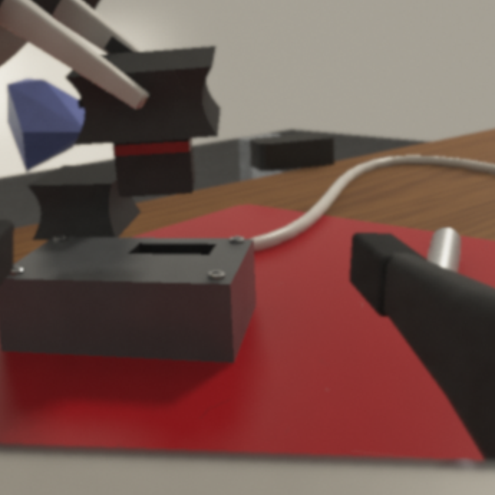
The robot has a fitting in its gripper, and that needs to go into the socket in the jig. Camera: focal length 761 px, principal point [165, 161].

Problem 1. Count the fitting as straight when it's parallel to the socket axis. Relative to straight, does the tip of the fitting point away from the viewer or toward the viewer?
away
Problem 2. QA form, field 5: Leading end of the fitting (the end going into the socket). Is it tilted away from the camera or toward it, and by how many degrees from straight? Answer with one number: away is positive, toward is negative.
9°
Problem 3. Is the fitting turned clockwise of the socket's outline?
No.
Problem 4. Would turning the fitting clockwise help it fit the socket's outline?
Yes.
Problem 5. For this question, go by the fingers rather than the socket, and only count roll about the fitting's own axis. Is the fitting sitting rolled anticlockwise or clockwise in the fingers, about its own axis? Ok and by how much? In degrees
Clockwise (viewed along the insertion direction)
anticlockwise, 8°
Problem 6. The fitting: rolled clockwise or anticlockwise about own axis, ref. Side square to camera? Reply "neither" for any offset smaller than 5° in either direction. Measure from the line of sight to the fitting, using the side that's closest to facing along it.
clockwise
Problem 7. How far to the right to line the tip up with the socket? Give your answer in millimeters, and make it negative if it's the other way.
4.1
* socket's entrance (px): [172, 248]
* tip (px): [157, 190]
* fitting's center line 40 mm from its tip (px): [146, 81]
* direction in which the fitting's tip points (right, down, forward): [0.09, 0.94, 0.32]
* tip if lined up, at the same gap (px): [169, 187]
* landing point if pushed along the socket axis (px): [161, 252]
